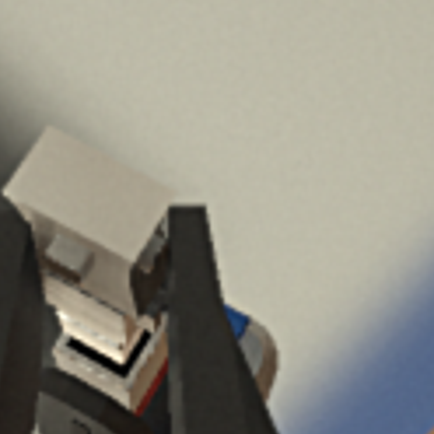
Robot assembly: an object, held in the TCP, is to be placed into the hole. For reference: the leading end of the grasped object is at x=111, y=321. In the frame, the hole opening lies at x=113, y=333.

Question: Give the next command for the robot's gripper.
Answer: It's lined up and straight, so guide it straight in.
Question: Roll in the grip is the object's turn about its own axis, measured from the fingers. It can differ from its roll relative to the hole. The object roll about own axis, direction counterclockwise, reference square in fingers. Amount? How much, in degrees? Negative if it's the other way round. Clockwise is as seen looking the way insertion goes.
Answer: -31
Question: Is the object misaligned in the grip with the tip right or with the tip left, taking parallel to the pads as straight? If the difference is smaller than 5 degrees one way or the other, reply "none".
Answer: none
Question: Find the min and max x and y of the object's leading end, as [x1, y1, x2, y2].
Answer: [71, 284, 151, 360]
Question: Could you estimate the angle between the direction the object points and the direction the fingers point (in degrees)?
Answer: 50 degrees
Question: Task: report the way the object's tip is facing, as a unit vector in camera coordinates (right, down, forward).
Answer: [0.02, 0.39, 0.92]
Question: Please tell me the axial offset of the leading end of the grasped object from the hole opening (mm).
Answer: 5.7 mm
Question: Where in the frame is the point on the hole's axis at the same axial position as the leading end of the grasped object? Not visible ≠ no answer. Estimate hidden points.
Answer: x=111, y=322
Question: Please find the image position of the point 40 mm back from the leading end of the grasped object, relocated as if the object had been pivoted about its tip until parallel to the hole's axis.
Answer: x=94, y=217
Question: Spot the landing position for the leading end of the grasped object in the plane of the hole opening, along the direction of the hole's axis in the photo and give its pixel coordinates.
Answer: x=113, y=333
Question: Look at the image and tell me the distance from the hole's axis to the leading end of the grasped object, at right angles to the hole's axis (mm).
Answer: 0.0 mm
